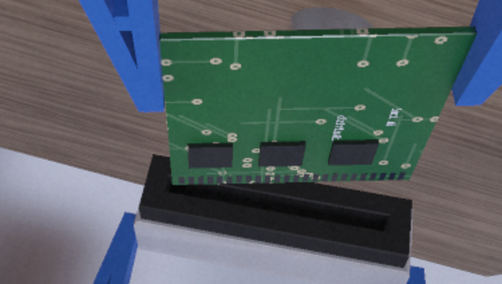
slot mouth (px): (275,202)
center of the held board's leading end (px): (290,179)
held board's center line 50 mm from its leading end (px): (315,47)
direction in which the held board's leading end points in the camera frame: [0.01, 0.57, 0.82]
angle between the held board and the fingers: 0.0 degrees
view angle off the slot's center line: 25.1 degrees
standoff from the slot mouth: 20.2 mm
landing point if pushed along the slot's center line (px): (284,218)
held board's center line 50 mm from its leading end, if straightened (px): (310,40)

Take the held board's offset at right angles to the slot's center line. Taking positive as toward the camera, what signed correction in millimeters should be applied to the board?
-3.6 mm

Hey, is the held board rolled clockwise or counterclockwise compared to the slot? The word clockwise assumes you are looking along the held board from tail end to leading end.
counterclockwise

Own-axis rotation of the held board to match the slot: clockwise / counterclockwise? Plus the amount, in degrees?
clockwise, 12.7 degrees

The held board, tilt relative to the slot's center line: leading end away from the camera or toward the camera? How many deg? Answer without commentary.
away, 1.4 degrees

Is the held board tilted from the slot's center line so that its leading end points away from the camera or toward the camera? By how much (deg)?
away, 1.4 degrees
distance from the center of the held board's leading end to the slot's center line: 4.5 mm
